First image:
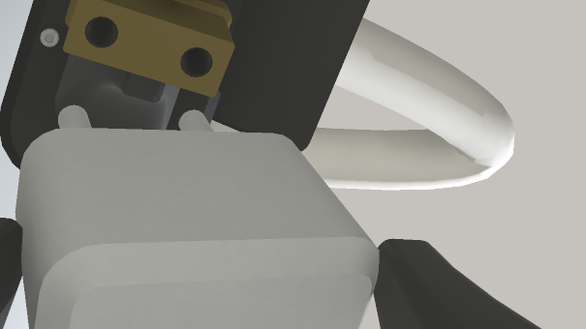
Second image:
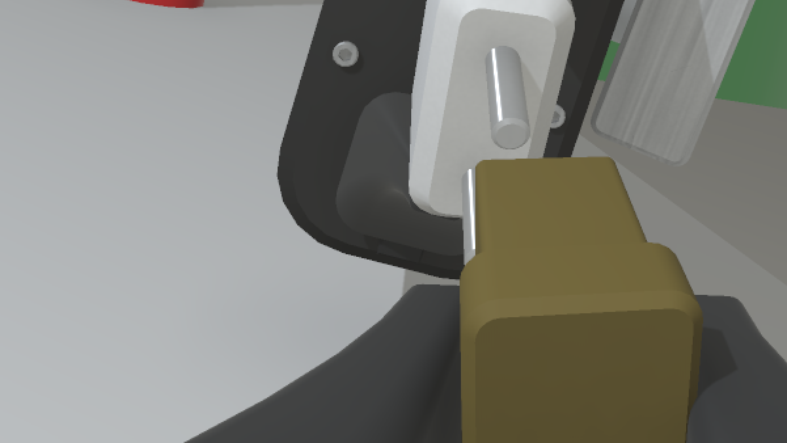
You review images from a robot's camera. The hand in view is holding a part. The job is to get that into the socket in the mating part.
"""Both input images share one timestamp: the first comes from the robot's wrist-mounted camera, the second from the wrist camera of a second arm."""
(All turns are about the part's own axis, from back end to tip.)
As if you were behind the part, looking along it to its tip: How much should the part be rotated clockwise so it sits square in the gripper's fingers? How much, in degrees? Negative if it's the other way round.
-10
